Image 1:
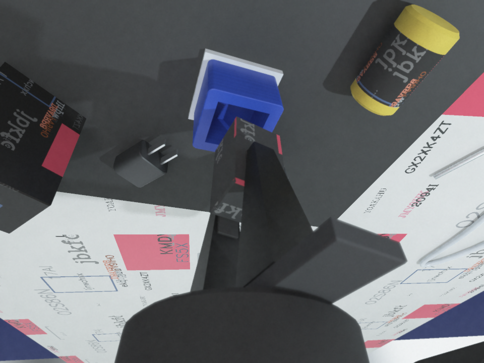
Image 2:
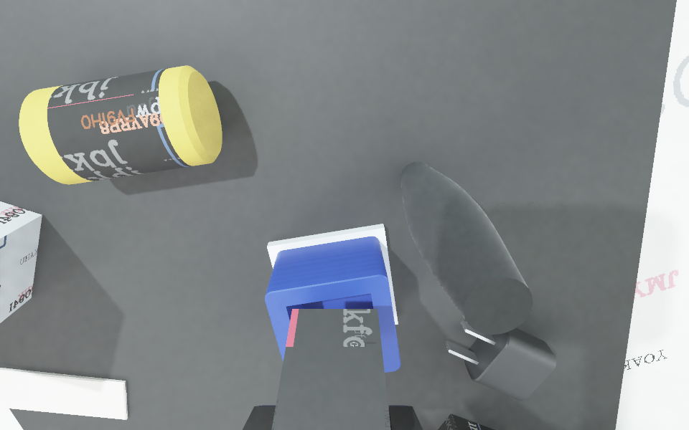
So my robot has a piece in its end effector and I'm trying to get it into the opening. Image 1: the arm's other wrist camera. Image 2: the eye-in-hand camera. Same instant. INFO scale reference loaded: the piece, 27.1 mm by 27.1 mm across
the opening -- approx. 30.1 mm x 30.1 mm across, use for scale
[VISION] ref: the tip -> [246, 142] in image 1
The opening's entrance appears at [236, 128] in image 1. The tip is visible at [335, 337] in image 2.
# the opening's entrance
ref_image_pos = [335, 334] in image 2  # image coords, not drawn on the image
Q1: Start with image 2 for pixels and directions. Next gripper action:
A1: Tilt the piece's rear end 5 degrees nearer to the camera, pivoting on its tip. Turn it 10 degrees anticlockwise, as seen from its rear end. Move the piece 6.1 mm further from the camera. Then slide it straight in.
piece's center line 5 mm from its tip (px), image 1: [246, 148]
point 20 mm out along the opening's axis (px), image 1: [238, 152]
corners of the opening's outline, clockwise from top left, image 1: [218, 101], [269, 113], [251, 151], [204, 142]
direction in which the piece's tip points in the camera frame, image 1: [0.00, -0.72, 0.70]
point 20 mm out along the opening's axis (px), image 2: [335, 375]
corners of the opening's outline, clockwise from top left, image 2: [285, 306], [370, 293], [382, 360], [303, 371]
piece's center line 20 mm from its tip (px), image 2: [334, 388]
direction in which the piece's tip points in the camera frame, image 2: [0.00, -0.47, 0.88]
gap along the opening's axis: 9.3 mm
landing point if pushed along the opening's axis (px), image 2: [335, 320]
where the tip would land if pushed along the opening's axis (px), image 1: [245, 131]
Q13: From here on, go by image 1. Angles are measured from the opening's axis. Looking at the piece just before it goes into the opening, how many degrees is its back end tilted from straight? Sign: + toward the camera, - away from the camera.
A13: +4°
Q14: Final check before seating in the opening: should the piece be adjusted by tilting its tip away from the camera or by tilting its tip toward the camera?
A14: It should be adjusted by tilting its tip 4° toward the camera.
